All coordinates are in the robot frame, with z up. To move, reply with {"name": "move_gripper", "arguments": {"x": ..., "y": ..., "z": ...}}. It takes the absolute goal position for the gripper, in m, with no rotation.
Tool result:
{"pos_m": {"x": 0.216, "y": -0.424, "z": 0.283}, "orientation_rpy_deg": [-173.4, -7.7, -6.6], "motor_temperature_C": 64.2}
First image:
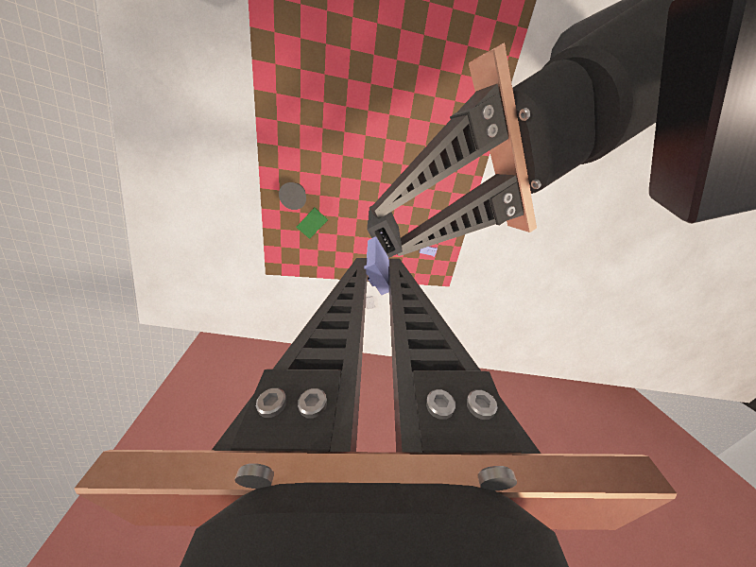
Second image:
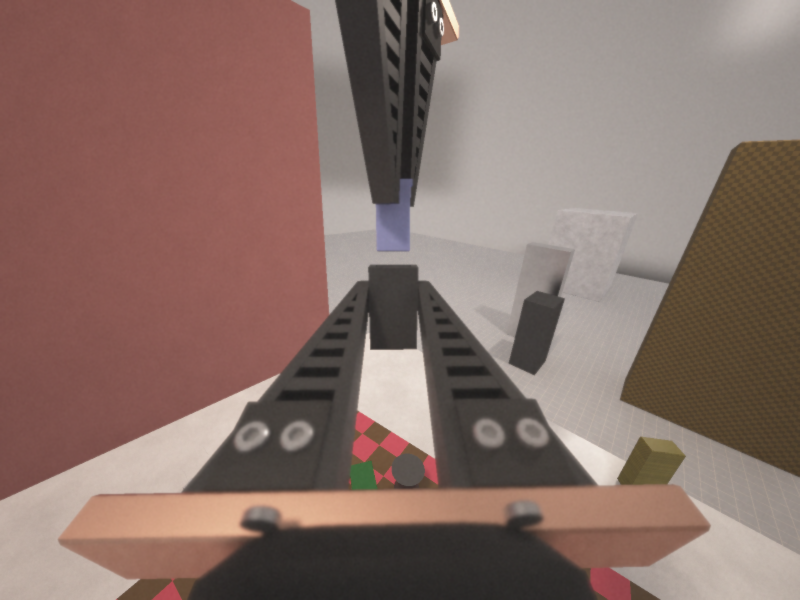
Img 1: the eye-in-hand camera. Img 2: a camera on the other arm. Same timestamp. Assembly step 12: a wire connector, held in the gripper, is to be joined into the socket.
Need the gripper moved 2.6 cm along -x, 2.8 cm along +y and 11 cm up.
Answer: {"name": "move_gripper", "arguments": {"x": 0.190, "y": -0.396, "z": 0.393}}
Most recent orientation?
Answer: [-173.4, -7.7, -6.6]
